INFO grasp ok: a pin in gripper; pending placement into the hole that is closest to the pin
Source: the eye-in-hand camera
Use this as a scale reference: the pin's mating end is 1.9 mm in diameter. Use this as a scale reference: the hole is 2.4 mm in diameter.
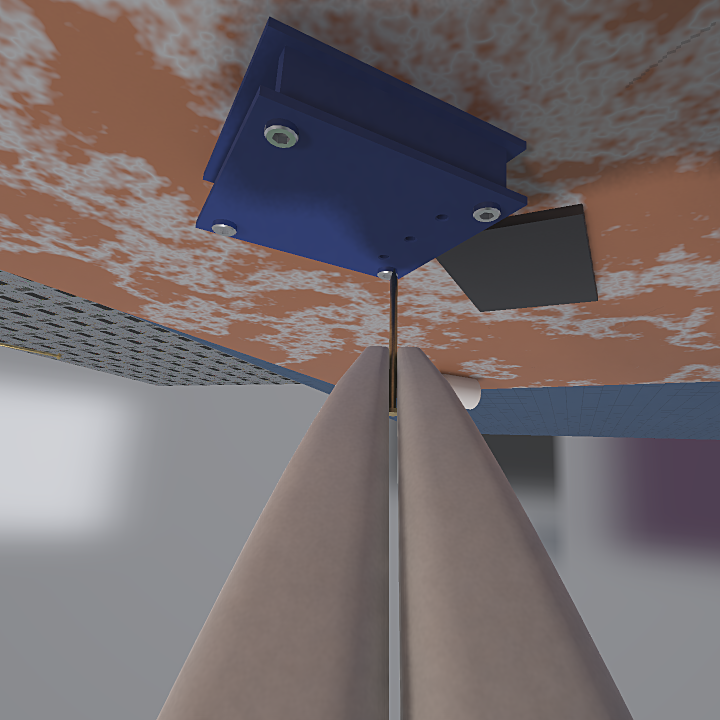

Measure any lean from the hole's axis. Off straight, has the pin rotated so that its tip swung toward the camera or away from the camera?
Away from the camera

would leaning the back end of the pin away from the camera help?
yes

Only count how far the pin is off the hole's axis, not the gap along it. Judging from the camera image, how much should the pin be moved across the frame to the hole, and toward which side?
2.7 mm toward the left

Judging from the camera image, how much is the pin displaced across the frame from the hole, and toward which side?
2.7 mm toward the right

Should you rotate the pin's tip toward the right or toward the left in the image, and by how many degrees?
Toward the right, 2°

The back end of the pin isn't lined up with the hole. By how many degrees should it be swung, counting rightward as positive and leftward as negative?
-2°
